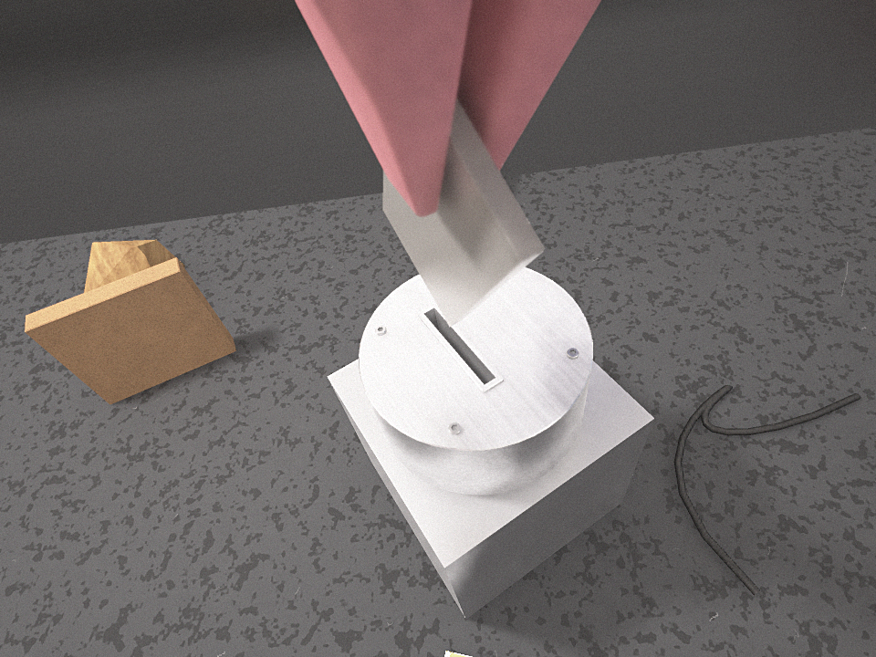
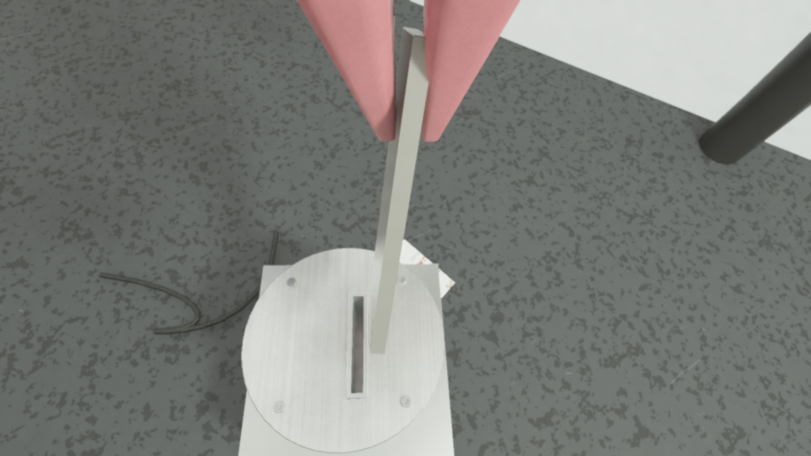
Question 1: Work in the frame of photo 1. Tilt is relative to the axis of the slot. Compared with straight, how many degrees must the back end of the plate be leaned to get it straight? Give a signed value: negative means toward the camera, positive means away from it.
+34°

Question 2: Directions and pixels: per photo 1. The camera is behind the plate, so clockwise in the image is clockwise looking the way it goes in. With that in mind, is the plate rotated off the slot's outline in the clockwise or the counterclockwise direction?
It's rotated off in the clockwise direction.

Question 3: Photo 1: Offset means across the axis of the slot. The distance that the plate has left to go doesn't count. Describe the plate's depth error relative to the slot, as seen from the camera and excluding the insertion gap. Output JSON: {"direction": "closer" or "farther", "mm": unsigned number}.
{"direction": "closer", "mm": 5.2}

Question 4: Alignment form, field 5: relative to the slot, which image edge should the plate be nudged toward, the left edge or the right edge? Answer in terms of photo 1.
Right edge

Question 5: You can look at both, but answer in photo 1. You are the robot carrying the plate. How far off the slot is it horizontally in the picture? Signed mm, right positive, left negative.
-7.5 mm

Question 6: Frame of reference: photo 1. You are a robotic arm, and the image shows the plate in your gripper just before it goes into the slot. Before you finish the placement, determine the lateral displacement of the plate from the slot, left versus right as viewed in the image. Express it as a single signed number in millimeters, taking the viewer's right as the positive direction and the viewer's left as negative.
-7.5 mm

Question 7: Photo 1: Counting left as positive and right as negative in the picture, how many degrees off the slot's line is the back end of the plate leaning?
-8°
